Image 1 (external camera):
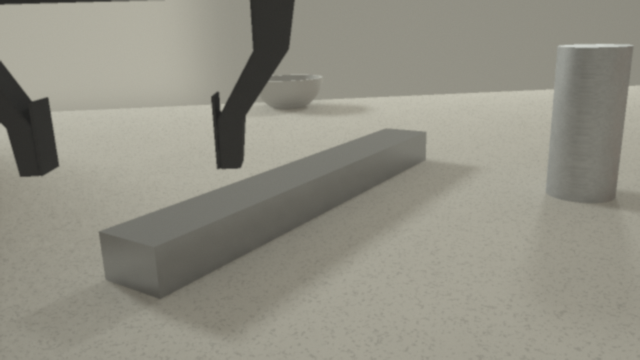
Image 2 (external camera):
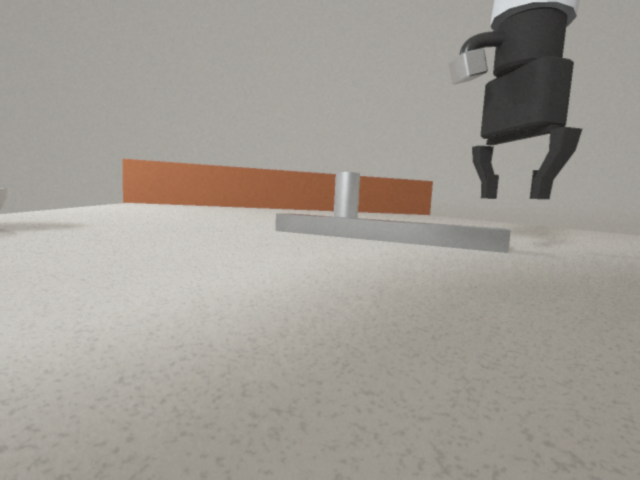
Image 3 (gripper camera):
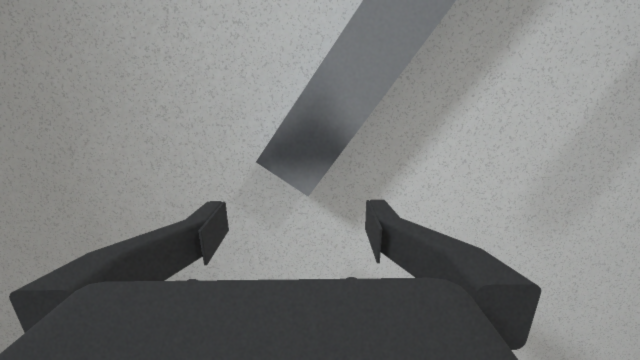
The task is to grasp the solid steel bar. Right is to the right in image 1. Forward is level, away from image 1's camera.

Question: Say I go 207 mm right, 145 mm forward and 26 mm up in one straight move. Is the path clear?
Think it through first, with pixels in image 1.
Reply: Path of the gripper's tip: [135, 168] to [536, 60]
Height above the table: 54 mm to 80 mm
After 205 mm, a finger hits the steel cylinder at [560, 46].
Answer: No.
